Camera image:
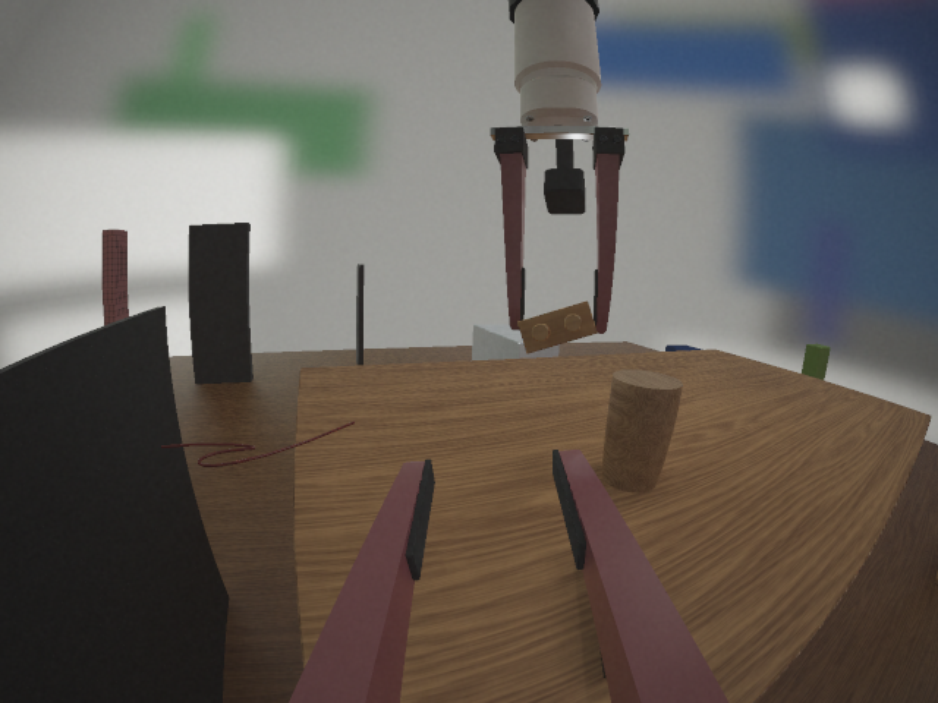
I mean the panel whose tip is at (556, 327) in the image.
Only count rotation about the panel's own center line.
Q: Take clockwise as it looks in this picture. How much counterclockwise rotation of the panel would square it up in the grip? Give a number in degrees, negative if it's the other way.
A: -19

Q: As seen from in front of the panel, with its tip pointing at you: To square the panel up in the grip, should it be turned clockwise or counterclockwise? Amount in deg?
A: 19 degrees clockwise

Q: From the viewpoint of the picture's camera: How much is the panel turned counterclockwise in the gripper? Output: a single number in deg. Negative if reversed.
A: 19
